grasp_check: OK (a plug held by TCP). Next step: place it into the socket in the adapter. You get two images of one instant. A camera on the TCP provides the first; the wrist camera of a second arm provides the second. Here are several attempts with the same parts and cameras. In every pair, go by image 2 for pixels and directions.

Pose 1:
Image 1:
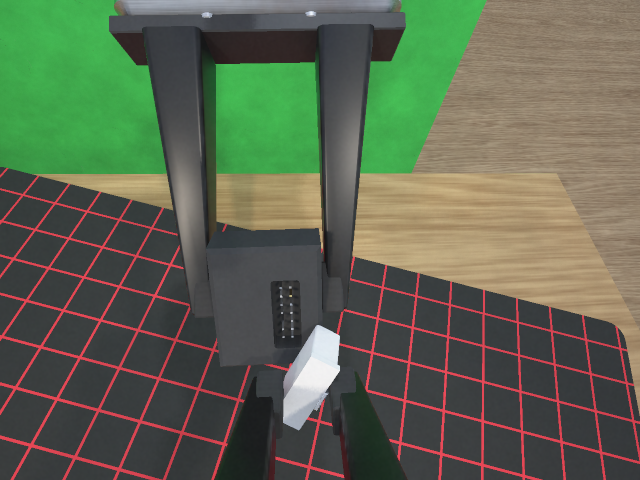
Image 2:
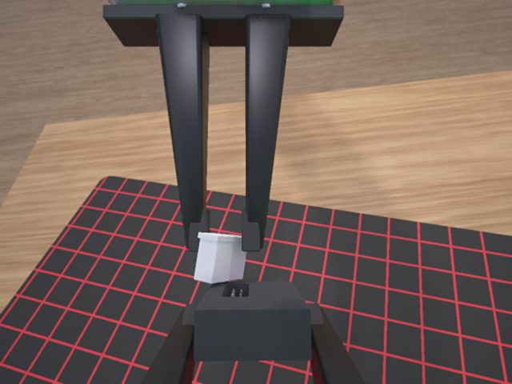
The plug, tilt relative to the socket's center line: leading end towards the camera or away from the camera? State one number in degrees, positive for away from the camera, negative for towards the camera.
1
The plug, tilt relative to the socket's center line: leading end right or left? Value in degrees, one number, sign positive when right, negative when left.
-9
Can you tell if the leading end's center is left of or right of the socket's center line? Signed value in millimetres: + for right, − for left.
-6.4
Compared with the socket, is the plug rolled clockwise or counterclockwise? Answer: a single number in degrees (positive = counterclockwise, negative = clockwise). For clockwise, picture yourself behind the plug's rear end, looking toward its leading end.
-28
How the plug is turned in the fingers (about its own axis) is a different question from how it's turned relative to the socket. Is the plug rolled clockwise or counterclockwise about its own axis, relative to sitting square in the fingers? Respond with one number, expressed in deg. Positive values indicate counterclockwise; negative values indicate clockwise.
-28

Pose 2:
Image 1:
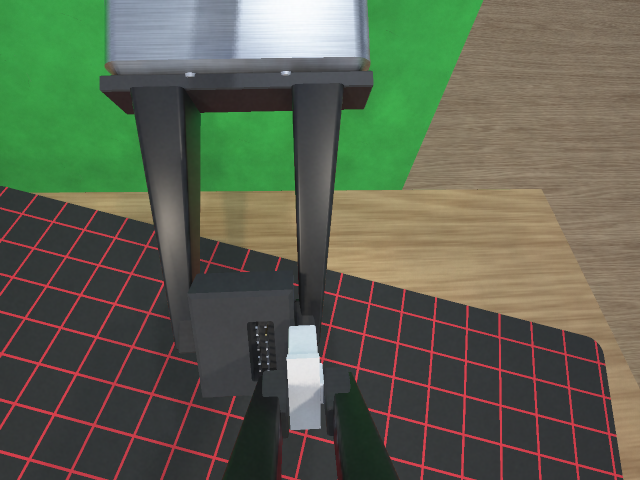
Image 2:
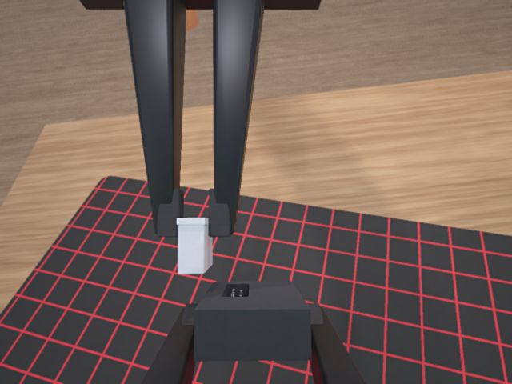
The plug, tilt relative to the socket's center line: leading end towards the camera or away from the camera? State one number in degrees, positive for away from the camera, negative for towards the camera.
0
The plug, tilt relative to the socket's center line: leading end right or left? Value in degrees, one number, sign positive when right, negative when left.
0
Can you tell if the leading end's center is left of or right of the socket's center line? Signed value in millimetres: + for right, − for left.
-14.2
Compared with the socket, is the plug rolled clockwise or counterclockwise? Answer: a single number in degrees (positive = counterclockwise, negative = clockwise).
0
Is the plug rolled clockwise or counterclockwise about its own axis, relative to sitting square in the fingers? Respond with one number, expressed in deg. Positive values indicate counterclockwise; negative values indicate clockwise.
0
